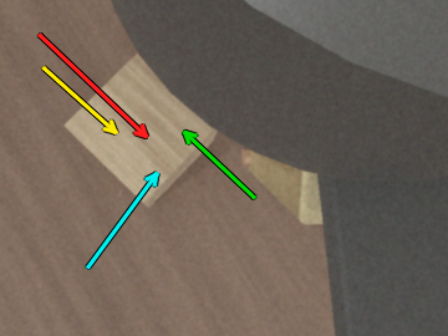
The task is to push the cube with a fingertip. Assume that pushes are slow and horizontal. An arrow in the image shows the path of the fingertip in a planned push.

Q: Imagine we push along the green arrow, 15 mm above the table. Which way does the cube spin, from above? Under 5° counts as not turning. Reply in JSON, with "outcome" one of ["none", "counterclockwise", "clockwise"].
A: {"outcome": "counterclockwise"}
